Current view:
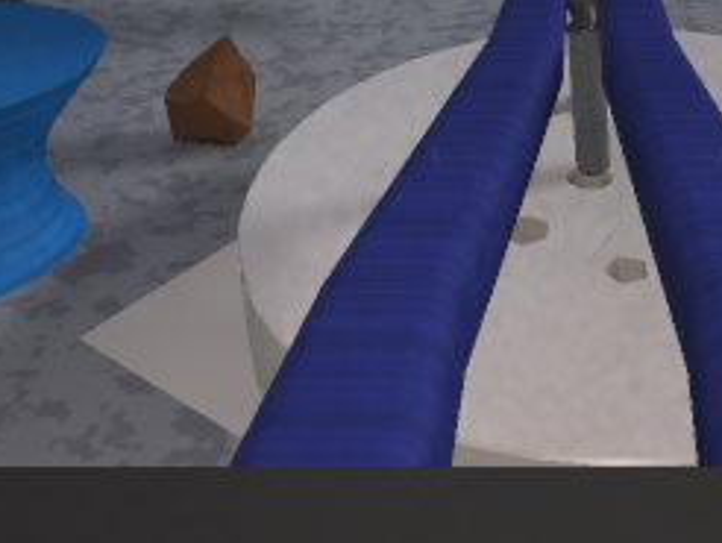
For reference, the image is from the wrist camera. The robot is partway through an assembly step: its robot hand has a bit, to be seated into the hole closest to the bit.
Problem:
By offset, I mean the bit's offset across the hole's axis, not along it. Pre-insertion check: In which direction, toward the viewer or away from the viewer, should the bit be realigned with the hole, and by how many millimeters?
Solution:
Toward the viewer, 2.3 mm
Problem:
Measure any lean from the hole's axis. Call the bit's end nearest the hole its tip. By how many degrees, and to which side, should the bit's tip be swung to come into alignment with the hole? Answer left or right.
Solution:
3 degrees, left
